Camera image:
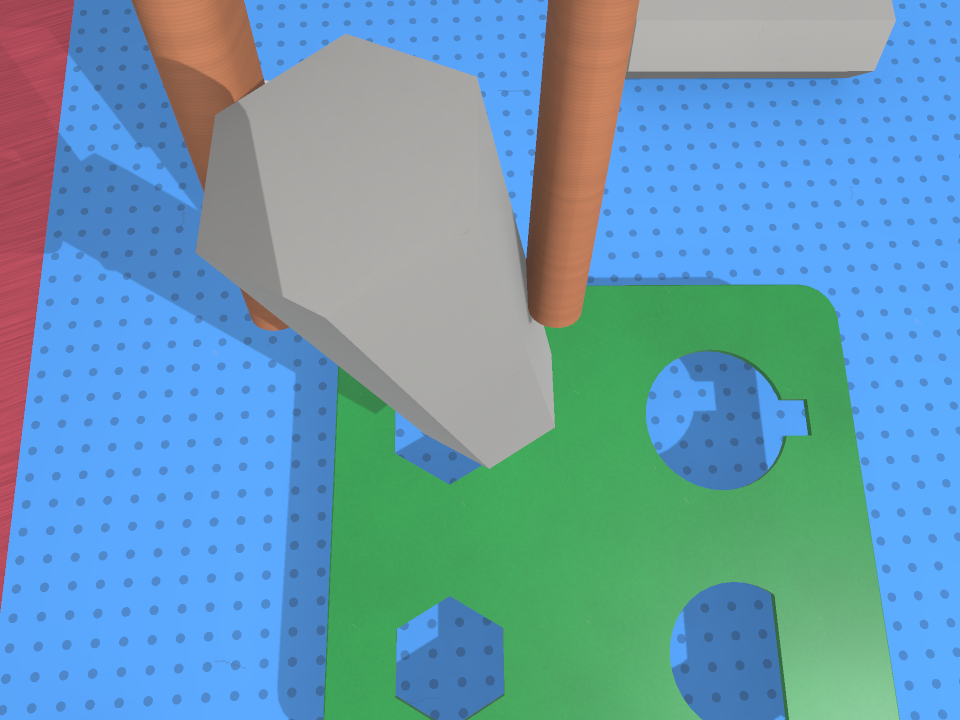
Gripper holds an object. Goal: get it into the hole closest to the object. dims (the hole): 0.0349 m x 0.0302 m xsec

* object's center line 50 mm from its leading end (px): [428, 303]
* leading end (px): [488, 394]
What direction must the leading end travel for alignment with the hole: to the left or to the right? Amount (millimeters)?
left, 9 mm
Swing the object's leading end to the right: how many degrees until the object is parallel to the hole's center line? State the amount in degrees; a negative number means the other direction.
-12
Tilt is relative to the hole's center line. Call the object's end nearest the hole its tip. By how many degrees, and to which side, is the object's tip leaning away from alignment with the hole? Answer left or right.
12 degrees, right
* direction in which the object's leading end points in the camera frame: [0.19, 0.31, 0.93]
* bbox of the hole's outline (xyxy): [394, 363, 504, 480]
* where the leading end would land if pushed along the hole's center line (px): [483, 423]
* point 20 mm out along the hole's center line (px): [447, 407]
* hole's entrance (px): [449, 420]
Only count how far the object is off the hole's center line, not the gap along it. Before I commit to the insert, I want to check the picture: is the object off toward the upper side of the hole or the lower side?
It's off toward the lower side in the picture.
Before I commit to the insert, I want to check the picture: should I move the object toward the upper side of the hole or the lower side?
Move it toward the upper side in the picture.
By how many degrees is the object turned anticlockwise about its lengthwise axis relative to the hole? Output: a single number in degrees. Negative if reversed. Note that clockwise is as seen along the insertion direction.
0
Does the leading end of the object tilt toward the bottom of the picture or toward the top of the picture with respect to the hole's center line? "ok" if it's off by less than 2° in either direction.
down
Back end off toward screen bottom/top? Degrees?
Toward screen top, 4°
